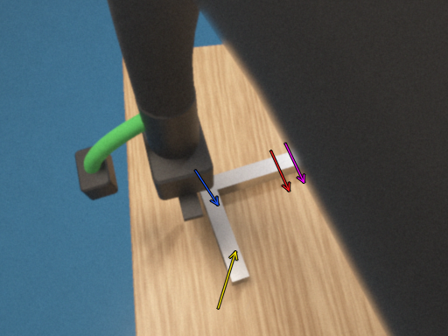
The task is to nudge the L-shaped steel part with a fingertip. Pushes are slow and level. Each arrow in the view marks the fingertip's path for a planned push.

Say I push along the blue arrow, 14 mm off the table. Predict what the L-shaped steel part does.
It slides, and turns counterclockwise by about 20° (seen from above).
